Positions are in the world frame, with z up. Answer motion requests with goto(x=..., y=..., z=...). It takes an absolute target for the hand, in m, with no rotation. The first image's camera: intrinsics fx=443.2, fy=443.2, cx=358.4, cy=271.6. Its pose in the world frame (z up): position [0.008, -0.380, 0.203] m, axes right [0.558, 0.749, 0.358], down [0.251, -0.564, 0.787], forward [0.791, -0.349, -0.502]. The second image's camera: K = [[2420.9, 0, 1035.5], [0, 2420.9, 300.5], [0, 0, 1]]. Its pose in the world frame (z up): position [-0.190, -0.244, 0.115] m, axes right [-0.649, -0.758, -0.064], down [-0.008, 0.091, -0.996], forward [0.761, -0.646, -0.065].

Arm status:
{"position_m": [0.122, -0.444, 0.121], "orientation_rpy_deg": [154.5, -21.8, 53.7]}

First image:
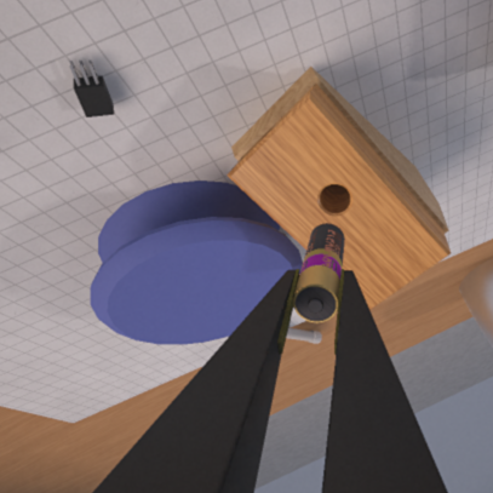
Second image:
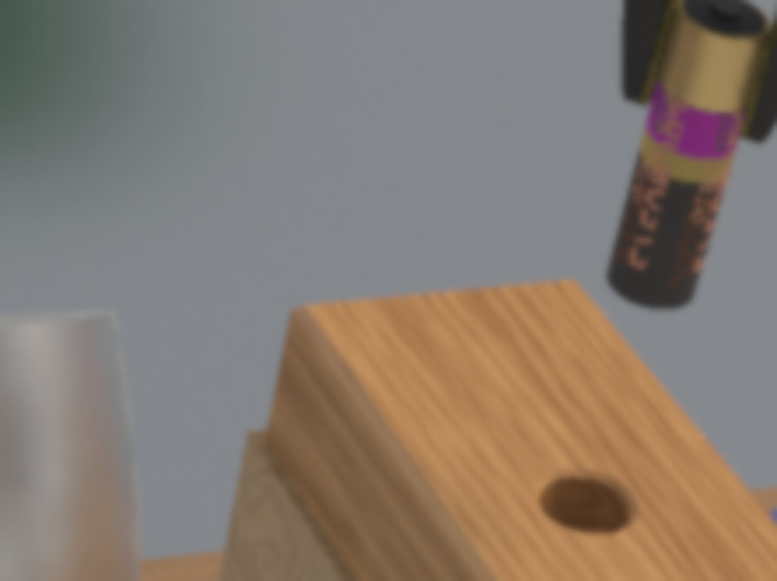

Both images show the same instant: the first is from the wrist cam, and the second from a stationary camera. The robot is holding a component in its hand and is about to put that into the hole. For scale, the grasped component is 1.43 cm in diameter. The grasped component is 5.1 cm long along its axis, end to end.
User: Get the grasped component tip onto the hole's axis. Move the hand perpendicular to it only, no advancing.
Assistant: goto(x=0.122, y=-0.444, z=0.121)

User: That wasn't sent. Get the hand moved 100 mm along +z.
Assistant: goto(x=0.122, y=-0.444, z=0.221)
